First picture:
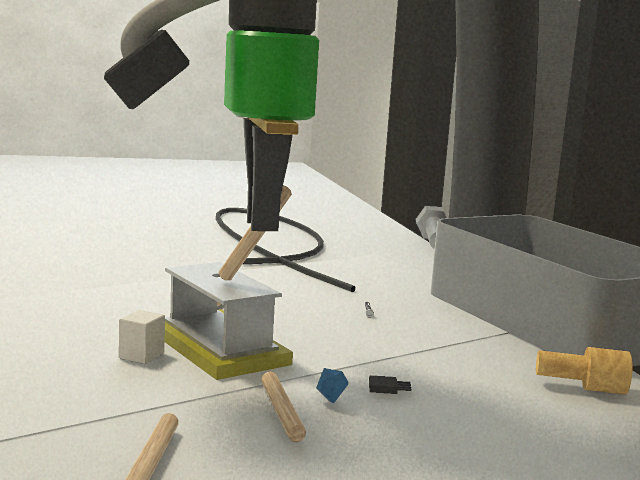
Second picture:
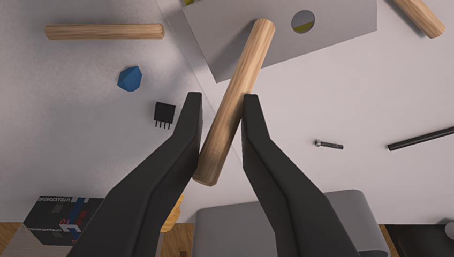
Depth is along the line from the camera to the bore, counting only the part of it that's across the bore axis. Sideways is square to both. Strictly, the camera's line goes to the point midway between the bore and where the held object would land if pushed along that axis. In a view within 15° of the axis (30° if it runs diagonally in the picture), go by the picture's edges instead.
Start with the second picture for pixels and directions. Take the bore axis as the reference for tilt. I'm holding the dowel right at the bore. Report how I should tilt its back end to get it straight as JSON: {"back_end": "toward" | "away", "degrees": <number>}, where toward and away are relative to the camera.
{"back_end": "toward", "degrees": 13}

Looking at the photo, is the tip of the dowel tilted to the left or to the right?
To the right.

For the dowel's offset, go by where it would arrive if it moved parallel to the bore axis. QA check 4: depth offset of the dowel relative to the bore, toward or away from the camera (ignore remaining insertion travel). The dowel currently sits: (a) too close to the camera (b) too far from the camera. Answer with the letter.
a

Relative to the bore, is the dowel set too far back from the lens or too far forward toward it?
Too far forward toward the lens, 8.8 mm.

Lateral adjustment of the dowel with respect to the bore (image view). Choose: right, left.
Right

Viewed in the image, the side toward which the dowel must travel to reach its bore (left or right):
Right

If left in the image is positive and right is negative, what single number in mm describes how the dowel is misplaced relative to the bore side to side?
+14.6 mm
